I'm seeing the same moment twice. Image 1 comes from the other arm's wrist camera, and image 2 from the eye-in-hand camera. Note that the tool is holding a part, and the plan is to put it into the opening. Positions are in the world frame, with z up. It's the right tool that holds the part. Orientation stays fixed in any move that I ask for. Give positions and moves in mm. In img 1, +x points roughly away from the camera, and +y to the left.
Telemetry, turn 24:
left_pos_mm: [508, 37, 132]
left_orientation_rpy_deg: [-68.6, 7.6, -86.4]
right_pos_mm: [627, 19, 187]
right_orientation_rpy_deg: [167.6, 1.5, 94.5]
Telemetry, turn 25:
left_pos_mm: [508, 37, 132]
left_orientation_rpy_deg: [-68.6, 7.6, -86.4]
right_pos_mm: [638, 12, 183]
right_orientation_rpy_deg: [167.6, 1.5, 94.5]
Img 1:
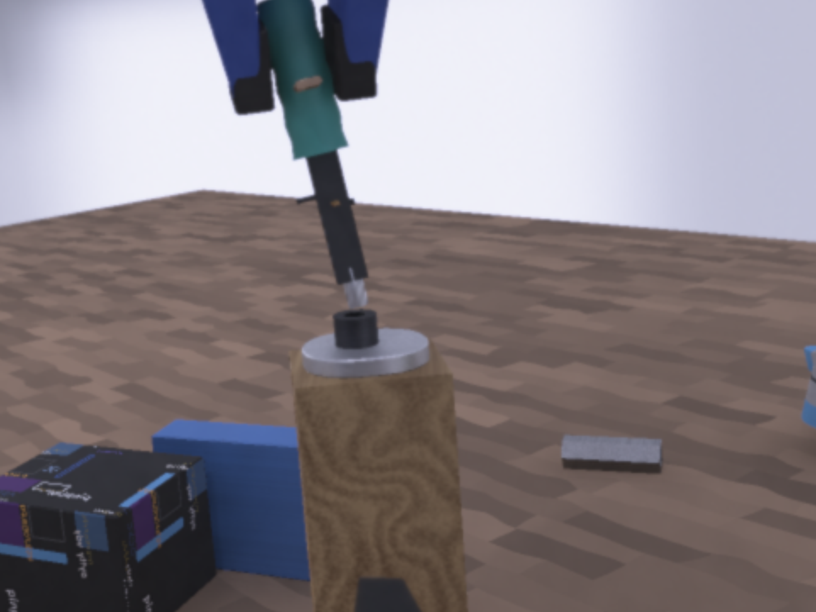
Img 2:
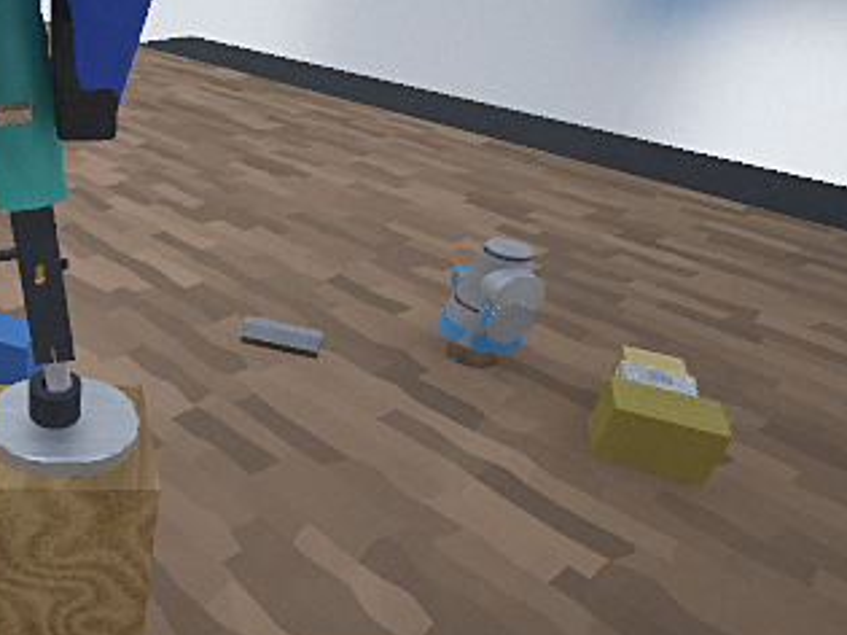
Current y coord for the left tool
37
